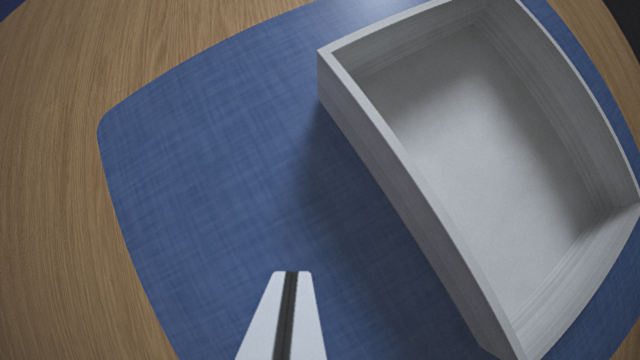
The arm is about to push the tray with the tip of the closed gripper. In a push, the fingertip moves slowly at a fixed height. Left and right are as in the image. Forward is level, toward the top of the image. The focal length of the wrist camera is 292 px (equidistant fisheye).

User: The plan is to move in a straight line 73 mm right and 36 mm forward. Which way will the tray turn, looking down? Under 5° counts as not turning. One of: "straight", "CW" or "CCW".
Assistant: straight

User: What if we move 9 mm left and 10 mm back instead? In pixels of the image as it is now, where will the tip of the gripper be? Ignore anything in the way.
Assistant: [268, 302]

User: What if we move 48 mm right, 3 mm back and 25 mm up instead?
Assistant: [455, 290]

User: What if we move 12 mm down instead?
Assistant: [295, 272]
